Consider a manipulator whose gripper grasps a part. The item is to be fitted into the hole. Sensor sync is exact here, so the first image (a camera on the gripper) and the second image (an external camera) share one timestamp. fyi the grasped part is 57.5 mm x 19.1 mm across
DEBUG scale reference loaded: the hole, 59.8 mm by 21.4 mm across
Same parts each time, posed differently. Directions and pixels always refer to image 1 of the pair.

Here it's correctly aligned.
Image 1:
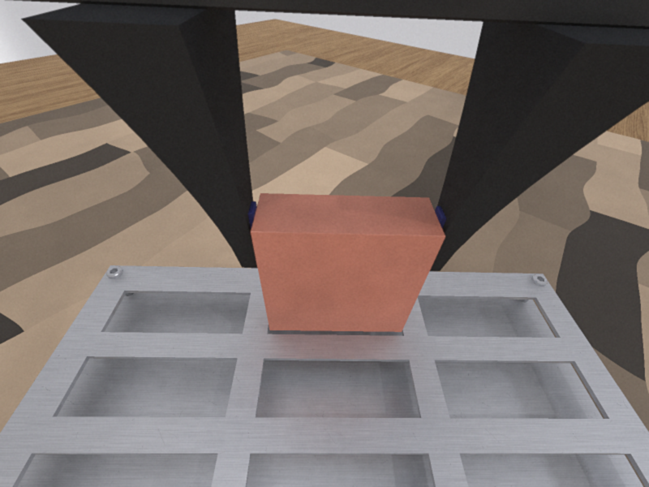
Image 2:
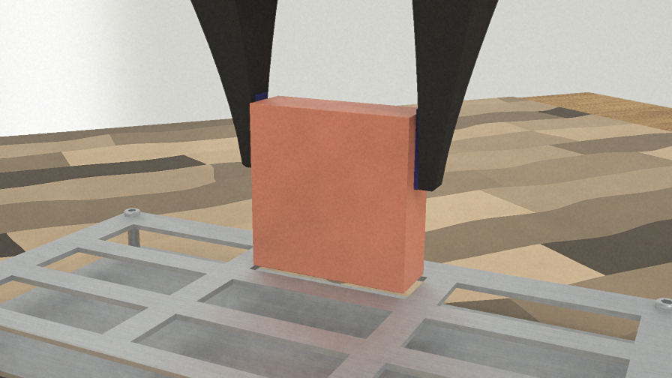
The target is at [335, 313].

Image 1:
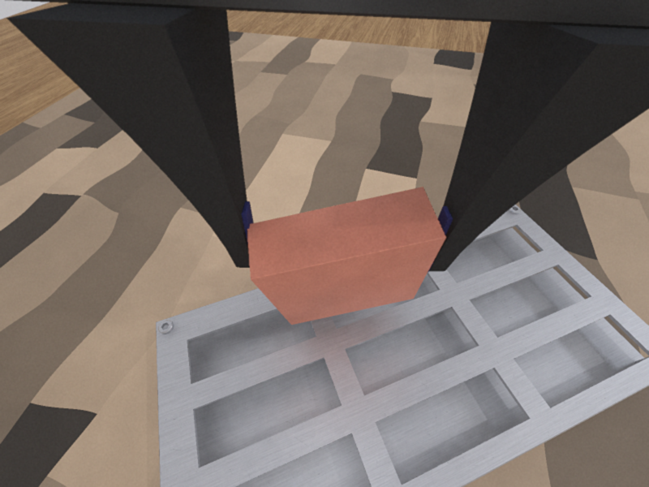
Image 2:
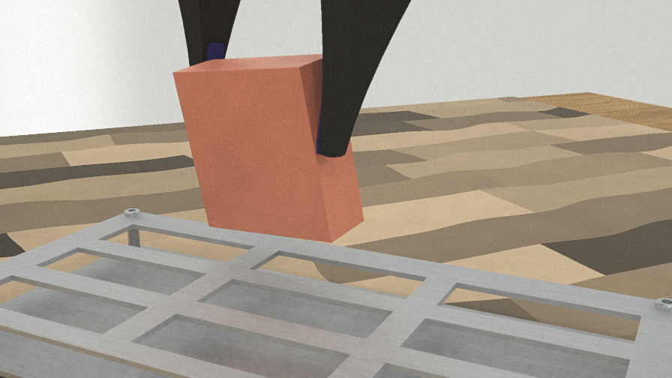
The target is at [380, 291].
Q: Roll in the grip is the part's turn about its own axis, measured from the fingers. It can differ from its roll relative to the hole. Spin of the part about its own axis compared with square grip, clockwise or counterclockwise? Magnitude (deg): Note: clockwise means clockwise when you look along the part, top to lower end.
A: Counterclockwise, 11 degrees

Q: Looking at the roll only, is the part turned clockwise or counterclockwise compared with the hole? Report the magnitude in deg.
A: Clockwise, 11 degrees

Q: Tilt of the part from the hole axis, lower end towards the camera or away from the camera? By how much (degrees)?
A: Away, 10 degrees

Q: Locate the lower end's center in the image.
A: [347, 292]

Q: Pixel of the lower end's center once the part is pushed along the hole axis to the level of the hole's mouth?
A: [346, 306]

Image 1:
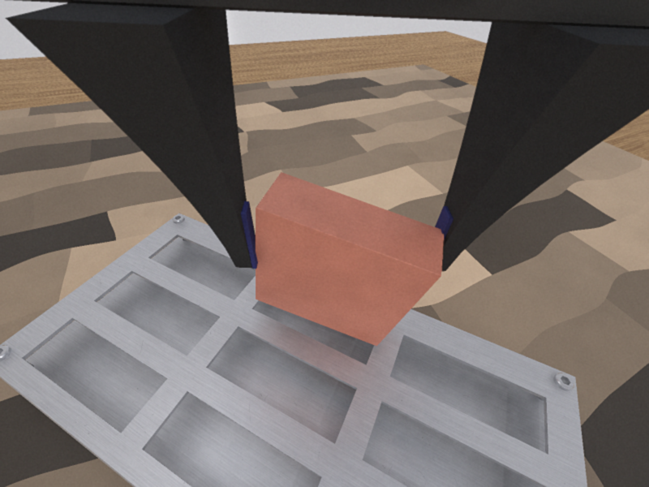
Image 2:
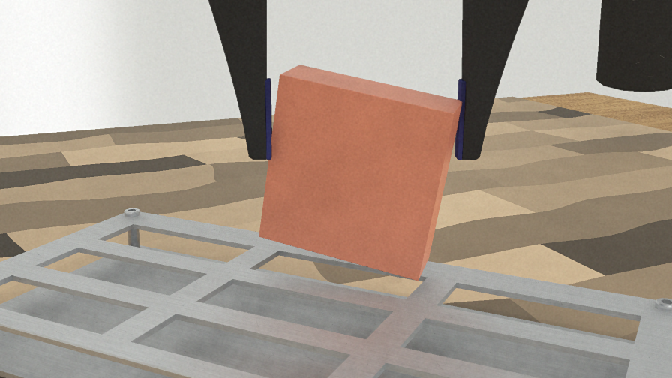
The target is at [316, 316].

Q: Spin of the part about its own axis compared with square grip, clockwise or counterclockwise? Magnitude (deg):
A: Clockwise, 18 degrees

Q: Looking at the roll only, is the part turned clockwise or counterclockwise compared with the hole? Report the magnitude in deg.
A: Counterclockwise, 9 degrees

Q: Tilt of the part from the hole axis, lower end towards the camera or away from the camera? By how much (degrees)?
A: Away, 6 degrees

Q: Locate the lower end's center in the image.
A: [322, 304]

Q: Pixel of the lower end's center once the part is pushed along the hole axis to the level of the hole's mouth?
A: [321, 314]

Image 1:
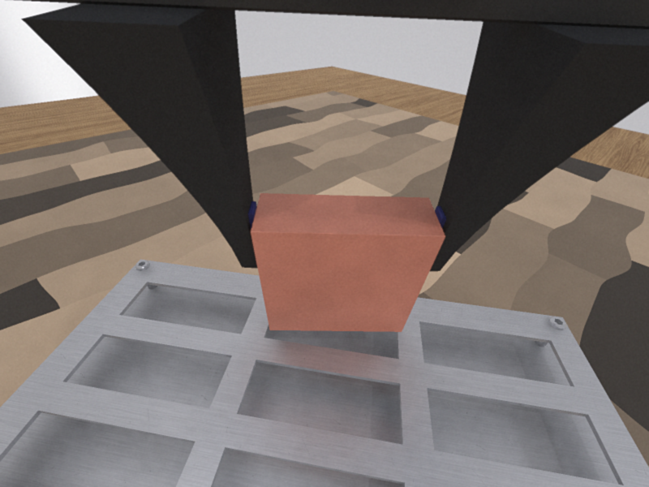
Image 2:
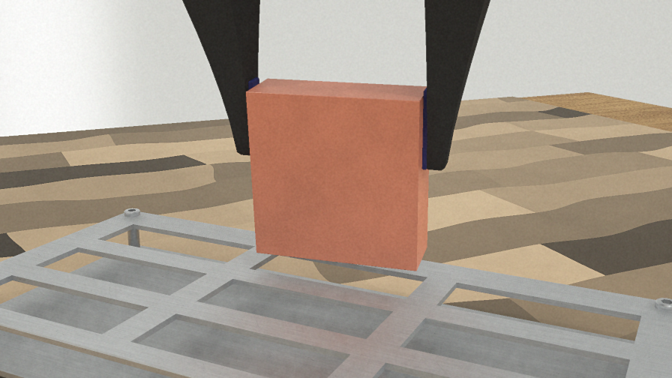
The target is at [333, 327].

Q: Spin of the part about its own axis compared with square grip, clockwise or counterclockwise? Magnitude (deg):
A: 0 degrees

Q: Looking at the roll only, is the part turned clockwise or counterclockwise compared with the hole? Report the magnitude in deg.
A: Counterclockwise, 9 degrees

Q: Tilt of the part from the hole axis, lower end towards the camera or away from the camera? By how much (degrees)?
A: Away, 6 degrees

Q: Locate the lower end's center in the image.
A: [335, 312]

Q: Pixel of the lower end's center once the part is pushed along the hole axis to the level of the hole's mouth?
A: [334, 321]

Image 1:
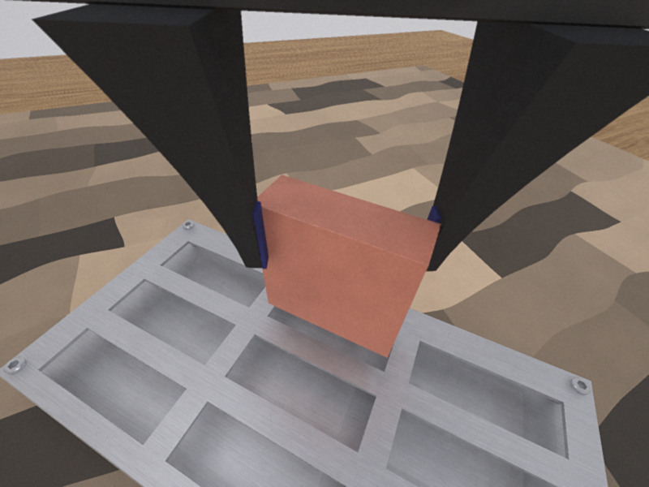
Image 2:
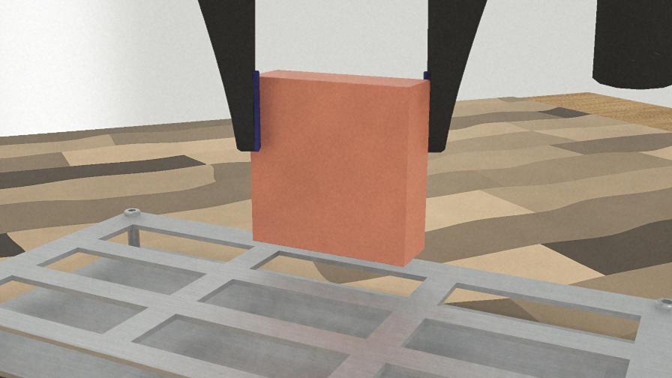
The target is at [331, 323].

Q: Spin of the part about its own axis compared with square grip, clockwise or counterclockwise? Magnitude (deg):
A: Clockwise, 26 degrees

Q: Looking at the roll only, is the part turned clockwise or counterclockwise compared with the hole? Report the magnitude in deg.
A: 0 degrees

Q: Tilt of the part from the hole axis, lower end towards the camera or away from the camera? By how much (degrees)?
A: 0 degrees

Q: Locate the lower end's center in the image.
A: [333, 311]

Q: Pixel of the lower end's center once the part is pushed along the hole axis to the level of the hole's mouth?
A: [331, 323]

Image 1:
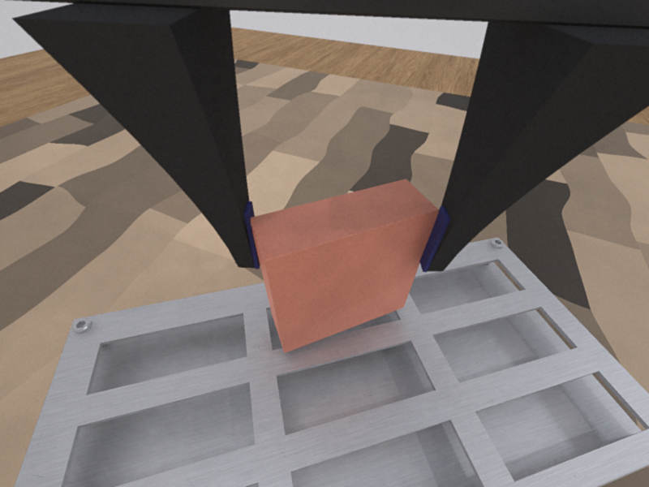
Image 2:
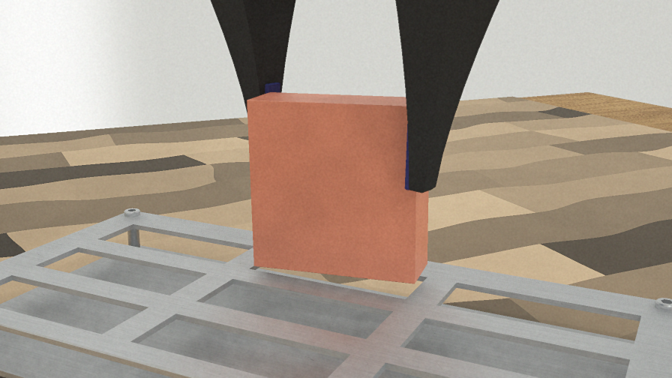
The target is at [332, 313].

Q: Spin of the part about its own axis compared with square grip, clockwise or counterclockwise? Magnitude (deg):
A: Counterclockwise, 22 degrees

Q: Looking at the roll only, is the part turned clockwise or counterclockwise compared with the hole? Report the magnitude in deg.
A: Counterclockwise, 7 degrees

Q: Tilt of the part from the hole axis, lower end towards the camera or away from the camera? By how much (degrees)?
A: 0 degrees

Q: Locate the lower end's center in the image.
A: [338, 311]

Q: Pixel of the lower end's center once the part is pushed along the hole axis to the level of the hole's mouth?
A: [338, 315]
